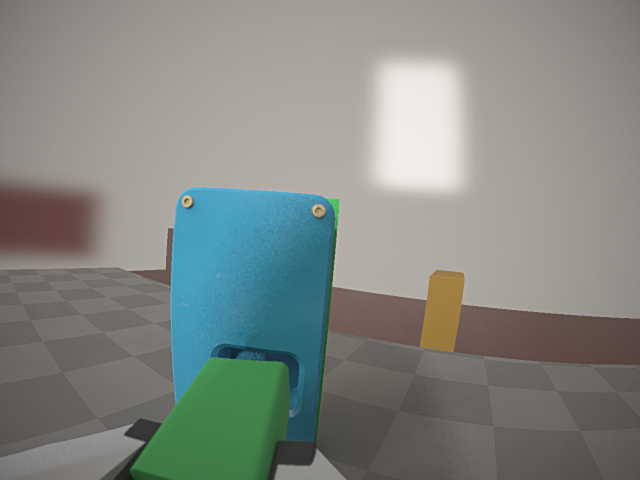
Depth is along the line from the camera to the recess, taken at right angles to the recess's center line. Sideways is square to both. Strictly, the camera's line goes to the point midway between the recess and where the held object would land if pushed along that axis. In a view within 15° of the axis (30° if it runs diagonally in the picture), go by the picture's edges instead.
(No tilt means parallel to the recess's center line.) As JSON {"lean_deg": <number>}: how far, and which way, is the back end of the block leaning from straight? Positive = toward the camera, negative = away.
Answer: {"lean_deg": -5}
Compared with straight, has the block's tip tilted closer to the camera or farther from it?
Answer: Closer to the camera.
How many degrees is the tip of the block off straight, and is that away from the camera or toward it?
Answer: 5°, toward the camera
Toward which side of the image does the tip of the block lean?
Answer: Left
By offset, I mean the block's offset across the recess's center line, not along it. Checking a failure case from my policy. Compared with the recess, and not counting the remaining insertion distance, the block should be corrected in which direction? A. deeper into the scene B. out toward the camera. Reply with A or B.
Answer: A
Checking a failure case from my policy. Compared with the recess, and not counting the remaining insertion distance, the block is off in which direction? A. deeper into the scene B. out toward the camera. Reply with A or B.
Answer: B
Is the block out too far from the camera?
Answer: No
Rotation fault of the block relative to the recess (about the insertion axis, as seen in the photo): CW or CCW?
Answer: CCW
